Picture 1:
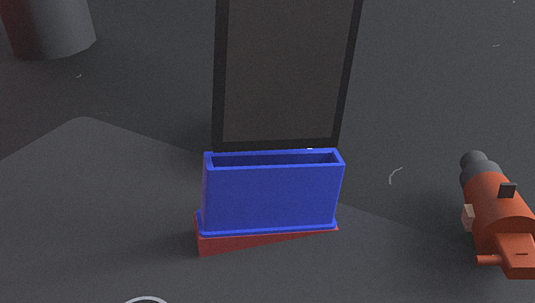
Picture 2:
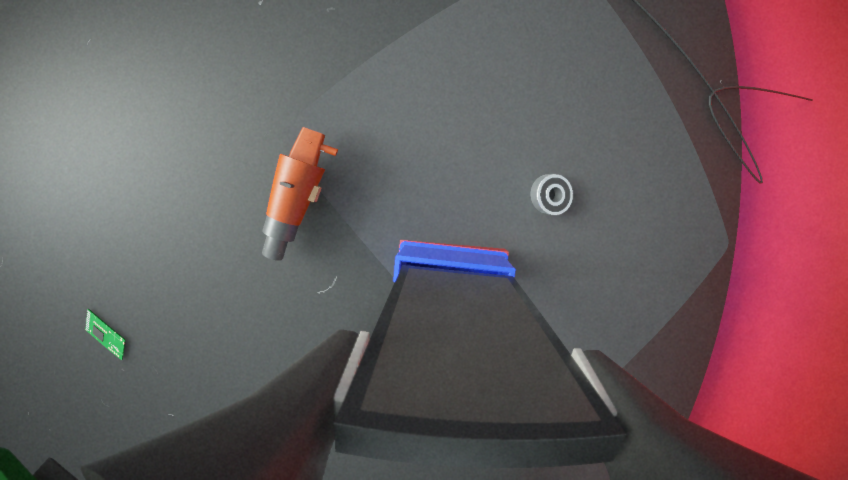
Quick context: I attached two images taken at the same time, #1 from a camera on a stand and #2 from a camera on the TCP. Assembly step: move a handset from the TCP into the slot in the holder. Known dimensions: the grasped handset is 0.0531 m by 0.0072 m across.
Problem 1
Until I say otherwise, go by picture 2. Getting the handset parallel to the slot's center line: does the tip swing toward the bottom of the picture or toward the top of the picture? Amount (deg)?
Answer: Down, 1°

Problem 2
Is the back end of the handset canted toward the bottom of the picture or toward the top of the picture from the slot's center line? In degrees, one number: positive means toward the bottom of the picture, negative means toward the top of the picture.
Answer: +1

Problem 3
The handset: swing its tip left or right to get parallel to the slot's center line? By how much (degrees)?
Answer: Right, 1°

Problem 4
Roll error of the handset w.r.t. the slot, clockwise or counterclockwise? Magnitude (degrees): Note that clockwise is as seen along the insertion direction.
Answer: 0°

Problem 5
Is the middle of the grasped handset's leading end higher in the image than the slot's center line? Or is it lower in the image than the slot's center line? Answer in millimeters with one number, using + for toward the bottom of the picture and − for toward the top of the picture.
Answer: -0.7
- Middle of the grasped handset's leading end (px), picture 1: (275, 145)
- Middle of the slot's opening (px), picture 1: (275, 158)
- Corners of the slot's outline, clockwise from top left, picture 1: (210, 155), (331, 151), (337, 161), (213, 166)
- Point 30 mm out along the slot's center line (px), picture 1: (283, 95)
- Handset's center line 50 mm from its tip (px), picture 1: (287, 30)
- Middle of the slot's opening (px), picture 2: (454, 275)
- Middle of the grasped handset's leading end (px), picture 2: (457, 277)
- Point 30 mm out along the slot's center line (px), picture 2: (456, 293)
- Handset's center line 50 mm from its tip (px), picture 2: (464, 317)
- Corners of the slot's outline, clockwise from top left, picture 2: (400, 261), (509, 273), (506, 289), (399, 277)
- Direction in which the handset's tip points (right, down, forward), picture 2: [0.03, -0.18, 0.98]
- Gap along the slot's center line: 7.1 mm
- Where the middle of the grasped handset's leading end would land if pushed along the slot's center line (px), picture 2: (456, 274)
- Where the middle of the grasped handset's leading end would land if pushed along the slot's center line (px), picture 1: (273, 159)

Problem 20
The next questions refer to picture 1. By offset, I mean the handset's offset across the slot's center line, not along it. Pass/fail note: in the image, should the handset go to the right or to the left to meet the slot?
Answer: To the right

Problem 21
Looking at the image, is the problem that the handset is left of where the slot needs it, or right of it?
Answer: It's left of it.

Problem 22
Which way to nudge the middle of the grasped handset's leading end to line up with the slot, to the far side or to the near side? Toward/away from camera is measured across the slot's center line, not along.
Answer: Far side
